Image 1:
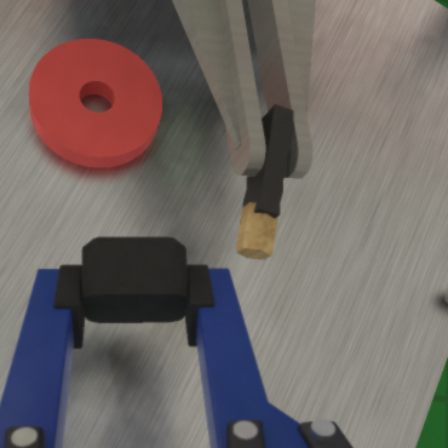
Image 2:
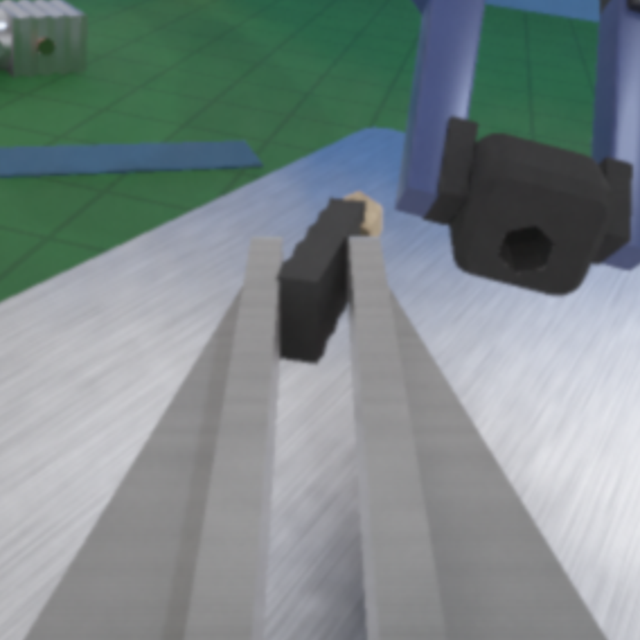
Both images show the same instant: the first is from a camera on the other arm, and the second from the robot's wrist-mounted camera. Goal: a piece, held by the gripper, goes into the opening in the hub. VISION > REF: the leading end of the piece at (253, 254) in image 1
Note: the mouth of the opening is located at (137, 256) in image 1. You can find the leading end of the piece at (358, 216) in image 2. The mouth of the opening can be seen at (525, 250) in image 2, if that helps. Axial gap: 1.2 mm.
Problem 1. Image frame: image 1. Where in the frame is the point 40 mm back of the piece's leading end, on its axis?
(273, 125)
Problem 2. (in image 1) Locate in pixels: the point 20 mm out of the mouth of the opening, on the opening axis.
(136, 189)
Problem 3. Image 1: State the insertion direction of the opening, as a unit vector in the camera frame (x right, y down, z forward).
[0.04, 0.96, -0.28]
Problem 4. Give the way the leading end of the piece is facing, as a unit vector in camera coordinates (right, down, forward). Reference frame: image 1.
[-0.16, 0.96, -0.22]
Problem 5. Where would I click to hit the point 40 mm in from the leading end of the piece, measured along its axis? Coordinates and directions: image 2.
(301, 312)
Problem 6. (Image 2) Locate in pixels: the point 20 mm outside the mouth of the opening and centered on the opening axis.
(543, 311)
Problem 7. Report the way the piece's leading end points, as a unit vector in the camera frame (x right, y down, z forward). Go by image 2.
[0.25, -0.28, 0.93]
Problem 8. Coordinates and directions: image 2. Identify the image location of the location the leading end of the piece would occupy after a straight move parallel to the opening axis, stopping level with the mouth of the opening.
(358, 213)
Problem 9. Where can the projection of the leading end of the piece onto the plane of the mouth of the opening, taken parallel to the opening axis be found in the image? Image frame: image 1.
(254, 258)
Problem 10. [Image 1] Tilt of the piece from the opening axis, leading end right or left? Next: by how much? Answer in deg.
Left, 12°
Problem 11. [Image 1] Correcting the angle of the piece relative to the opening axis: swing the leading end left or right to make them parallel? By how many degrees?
Right, 12°
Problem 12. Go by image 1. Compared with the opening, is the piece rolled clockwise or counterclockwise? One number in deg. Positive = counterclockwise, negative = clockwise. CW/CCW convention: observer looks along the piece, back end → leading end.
14
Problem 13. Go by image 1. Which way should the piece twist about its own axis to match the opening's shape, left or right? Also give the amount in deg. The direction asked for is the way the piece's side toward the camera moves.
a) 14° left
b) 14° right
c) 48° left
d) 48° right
a
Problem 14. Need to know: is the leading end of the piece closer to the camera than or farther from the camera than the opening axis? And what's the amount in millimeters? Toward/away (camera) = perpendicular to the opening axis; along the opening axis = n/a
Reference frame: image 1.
Farther, 5 mm
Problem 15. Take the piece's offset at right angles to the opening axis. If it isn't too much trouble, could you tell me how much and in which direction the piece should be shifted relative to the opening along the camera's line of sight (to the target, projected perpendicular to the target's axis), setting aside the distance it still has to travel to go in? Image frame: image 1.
5 mm toward the camera
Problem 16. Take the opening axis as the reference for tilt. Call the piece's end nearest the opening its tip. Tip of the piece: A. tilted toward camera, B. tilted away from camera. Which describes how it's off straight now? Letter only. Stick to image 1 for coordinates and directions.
B
